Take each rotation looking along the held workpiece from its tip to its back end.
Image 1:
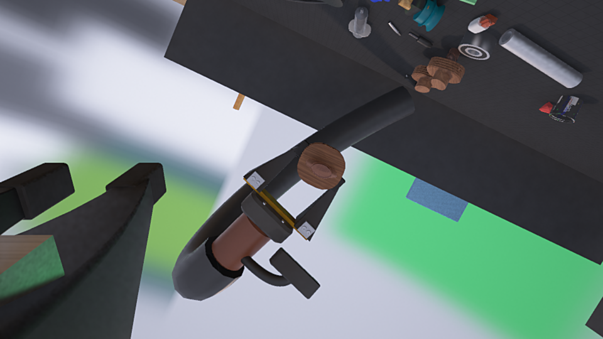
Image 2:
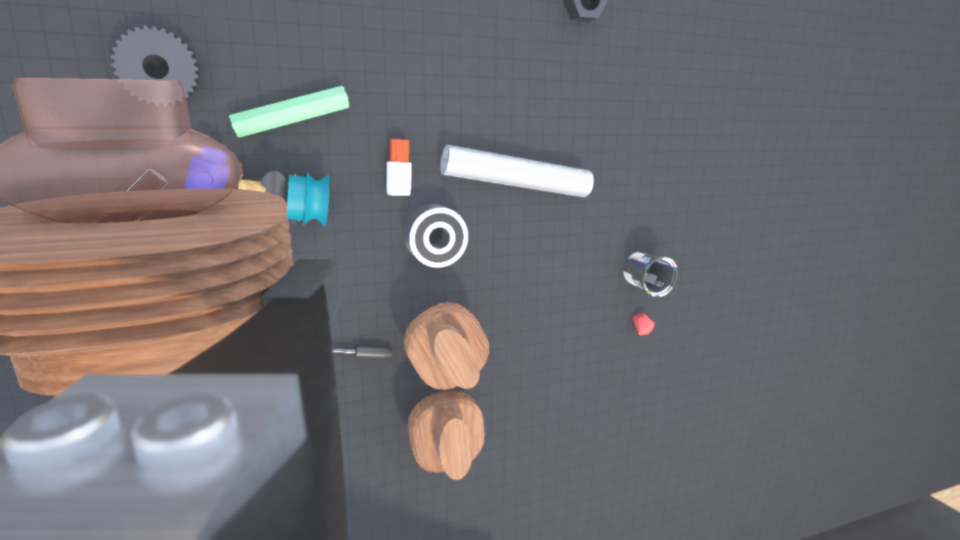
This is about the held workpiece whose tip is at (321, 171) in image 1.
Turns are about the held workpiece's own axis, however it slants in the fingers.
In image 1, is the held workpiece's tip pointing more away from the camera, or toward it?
toward
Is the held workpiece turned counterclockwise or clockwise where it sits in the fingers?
counterclockwise
